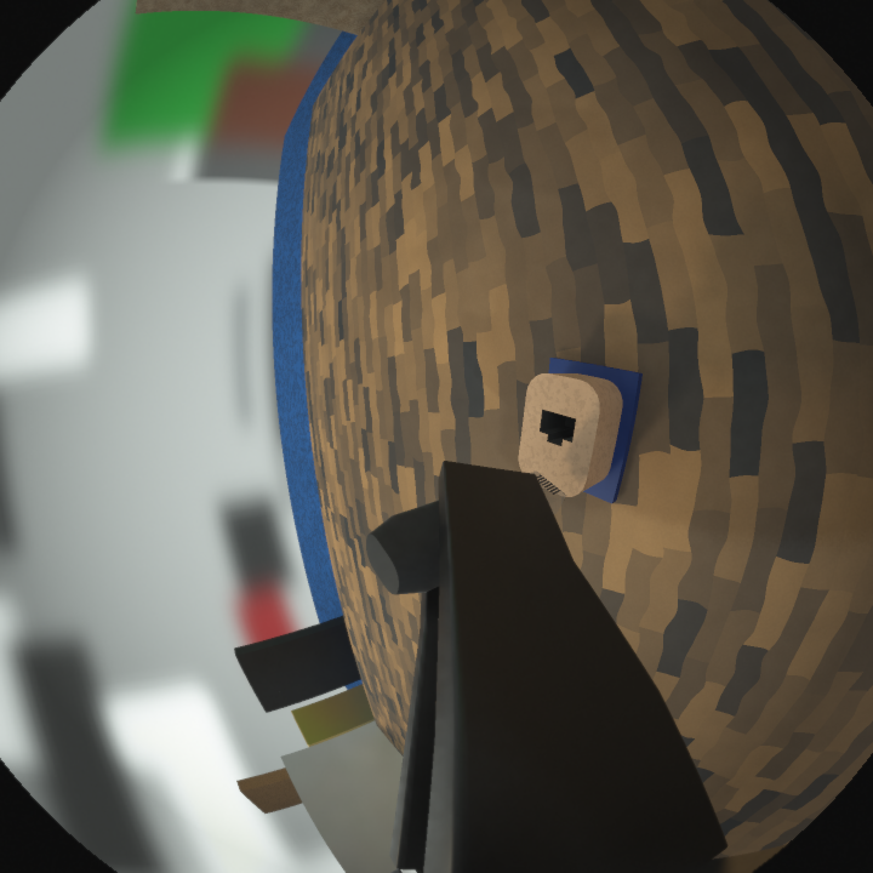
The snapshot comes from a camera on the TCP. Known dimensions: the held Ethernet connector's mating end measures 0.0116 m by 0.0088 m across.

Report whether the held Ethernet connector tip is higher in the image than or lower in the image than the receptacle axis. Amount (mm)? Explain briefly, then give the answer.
Tip at (547, 491), receptacle at (557, 425)
Gap along the axis ≈ 8.3 mm
Pushed straight in, it lands at (562, 484)
Its miss has a component of 57.3 px down in the image
Scale that way ≈ 3.39 px/mm
Offset = 57.3 / 3.39 = 16.9 mm
Answer: lower, 16.9 mm
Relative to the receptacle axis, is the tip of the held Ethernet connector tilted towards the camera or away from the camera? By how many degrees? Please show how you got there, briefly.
If it were straight, the held Ethernet connector would be seen about 39° from end-on
It's seen about 40° from end-on
Its rear end leans 40 - 39 = 1° away from the camera, so its tip points towards the camera
Answer: towards, 1 degree
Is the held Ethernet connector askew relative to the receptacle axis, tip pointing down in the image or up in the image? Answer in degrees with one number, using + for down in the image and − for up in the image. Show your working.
Tip at (547, 491)
50 mm back along its center line: (389, 561)
If it were straight, that would be at (388, 555)
The difference has a component of 6.6 px down in the image
At about 5.14 px/mm, that's 6.6 / 5.14 = 1.3 mm
Its rear end leans asin(1.3 / 50) = 1° that way, so its tip points up in the image
Answer: -1
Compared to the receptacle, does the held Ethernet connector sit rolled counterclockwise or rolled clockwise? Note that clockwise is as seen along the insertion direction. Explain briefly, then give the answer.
Across its tip, its midline runs from (532, 479) to (562, 503)
Matched to the receptacle, that would run from (531, 484) to (564, 499)
So it's rolled about 16° clockwise
Answer: clockwise
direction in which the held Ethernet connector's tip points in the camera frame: [0.80, -0.16, 0.58]
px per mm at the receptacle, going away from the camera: 2.8
